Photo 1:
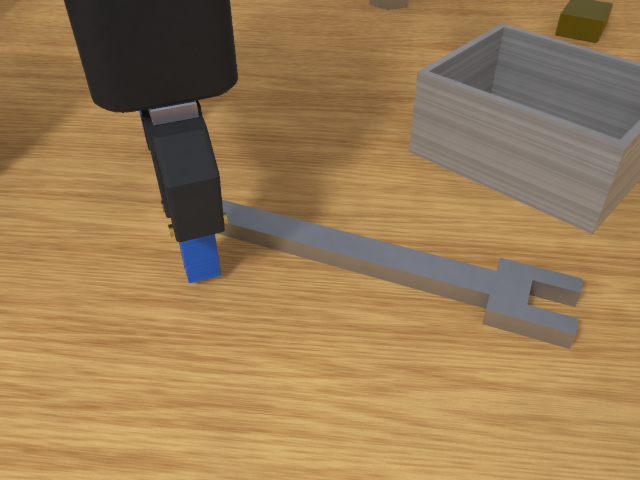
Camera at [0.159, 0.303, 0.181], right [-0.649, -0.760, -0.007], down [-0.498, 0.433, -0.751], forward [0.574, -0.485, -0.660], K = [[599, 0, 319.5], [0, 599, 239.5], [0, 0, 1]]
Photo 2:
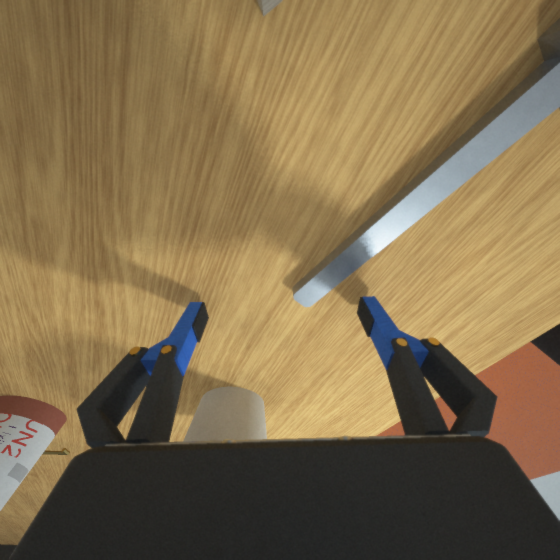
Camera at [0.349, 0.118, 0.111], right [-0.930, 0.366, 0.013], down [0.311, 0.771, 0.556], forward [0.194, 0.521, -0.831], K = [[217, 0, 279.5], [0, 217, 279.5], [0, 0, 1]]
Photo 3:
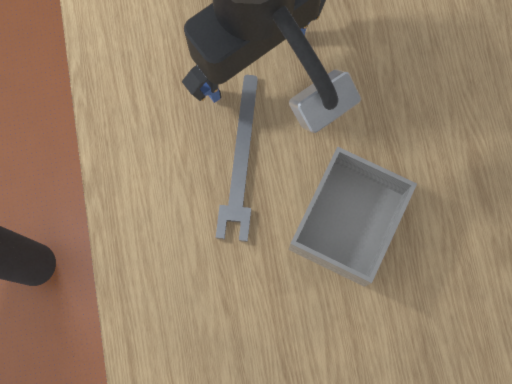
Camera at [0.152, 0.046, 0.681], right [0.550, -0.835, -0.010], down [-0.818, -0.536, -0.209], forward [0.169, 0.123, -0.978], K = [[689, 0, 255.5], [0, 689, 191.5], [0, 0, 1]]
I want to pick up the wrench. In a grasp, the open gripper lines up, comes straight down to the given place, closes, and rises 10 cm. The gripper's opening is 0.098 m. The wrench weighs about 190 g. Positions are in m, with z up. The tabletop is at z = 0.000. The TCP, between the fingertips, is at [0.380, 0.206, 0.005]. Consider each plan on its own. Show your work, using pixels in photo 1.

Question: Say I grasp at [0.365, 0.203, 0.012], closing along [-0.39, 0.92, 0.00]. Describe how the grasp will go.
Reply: Open fingertips: [127, 265] and [252, 148]
Their height above the table: 0.012 m
Way in: clear.
Between the pads: nothing. They close 0.003 m short of it.
Answer: The fingers miss it, and close on air.

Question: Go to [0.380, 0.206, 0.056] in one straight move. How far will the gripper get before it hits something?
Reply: Path of the gripper's tip: [178, 199] to [159, 104]
Height above the table: 0.005 m to 0.056 m
Nothing is in the way.
Answer: All the way

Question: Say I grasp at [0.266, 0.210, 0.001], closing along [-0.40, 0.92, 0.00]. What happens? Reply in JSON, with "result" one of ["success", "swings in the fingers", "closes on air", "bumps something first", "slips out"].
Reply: Open fingertips: [260, 461] and [375, 269]
Their height above the table: 0.001 m
Way in: a finger hits the wrench at [392, 259].
Answer: {"result": "bumps something first"}

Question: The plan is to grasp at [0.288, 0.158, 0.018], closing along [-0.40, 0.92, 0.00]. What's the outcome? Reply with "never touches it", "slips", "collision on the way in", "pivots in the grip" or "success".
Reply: Open fingertips: [338, 308] and [424, 170]
Their height above the table: 0.018 m
Way in: clear.
Between the pads: nothing. They close 0.009 m short of it.
Answer: never touches it

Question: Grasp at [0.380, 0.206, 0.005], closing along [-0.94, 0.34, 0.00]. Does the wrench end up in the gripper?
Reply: Open fingertips: [161, 148] and [200, 264]
Their height above the table: 0.005 m
Way in: clear.
The fingers overlap it by 0.004 m from their tips.
They only catch its edge, so the first finger pushes it aside.
Answer: No
